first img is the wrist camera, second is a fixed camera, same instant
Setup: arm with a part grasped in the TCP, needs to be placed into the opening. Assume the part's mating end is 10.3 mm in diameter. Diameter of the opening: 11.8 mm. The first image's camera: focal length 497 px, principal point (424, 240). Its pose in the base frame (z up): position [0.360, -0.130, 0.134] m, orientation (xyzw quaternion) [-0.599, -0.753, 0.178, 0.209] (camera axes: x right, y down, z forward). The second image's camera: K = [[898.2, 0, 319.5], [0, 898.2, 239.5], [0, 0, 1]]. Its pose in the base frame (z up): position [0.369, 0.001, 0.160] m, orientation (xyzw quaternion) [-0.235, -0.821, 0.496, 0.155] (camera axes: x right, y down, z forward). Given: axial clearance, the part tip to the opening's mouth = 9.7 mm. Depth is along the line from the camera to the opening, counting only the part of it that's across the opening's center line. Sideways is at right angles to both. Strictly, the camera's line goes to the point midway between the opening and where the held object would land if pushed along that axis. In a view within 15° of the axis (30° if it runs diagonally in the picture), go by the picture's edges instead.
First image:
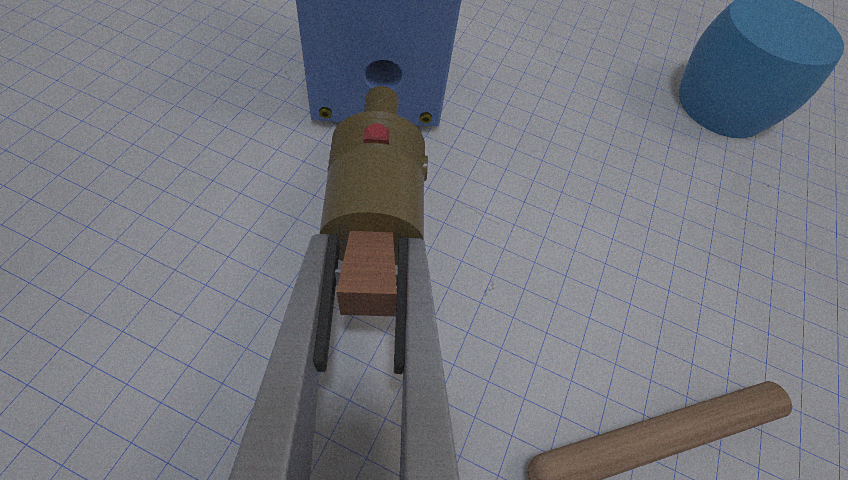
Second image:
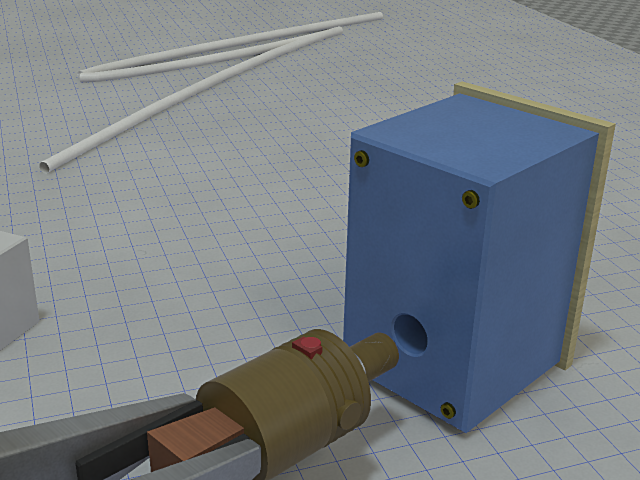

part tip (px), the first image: (382, 98)
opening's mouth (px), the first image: (383, 76)
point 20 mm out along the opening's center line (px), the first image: (382, 121)
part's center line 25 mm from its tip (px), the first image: (377, 159)
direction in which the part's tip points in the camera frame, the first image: [0.01, -0.85, 0.53]
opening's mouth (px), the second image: (409, 335)
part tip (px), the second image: (385, 349)
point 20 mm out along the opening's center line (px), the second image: (360, 364)
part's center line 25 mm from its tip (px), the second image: (317, 387)
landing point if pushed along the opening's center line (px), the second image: (408, 335)
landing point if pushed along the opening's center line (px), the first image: (382, 77)
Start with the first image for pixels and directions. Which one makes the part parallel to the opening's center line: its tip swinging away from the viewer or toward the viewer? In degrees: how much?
1° toward
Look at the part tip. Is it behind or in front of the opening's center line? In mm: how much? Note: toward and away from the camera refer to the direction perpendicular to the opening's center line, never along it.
0.4 mm behind
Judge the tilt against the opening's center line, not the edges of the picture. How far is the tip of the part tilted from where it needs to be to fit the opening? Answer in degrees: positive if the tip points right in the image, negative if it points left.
+2°
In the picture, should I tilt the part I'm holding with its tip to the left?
Yes
